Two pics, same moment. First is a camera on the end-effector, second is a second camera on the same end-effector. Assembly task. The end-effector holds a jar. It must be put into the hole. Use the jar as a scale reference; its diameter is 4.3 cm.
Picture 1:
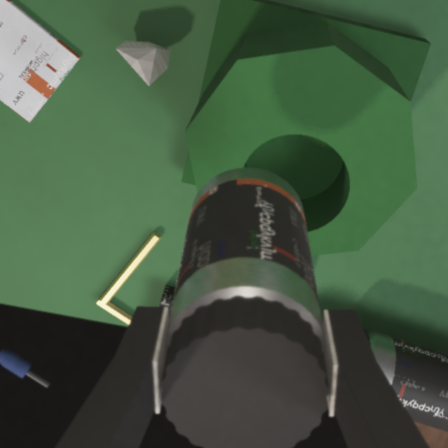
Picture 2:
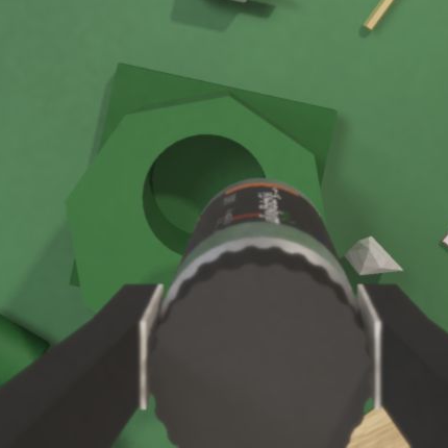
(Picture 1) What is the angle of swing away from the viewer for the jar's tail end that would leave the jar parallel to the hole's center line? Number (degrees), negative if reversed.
-1
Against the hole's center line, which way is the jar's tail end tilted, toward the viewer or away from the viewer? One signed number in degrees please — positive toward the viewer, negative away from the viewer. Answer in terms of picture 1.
-1
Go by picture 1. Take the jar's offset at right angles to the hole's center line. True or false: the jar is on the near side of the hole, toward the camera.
True
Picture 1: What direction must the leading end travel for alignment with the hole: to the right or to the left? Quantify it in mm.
18.8 mm right
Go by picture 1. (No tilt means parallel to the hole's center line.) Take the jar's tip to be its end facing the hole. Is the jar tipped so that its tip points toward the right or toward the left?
Its tip points toward the left.
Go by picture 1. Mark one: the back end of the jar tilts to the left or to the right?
right
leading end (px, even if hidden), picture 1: x=247, y=216
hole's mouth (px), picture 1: x=294, y=185
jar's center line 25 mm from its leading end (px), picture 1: x=246, y=252
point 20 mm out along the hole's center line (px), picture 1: x=295, y=205
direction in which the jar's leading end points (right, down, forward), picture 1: [0.01, -0.35, 0.94]
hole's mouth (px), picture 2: x=205, y=197
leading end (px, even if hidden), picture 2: x=260, y=243
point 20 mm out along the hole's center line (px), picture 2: x=204, y=209
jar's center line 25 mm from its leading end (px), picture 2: x=260, y=267
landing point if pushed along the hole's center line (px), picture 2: x=254, y=212
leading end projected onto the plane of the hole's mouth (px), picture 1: x=253, y=171
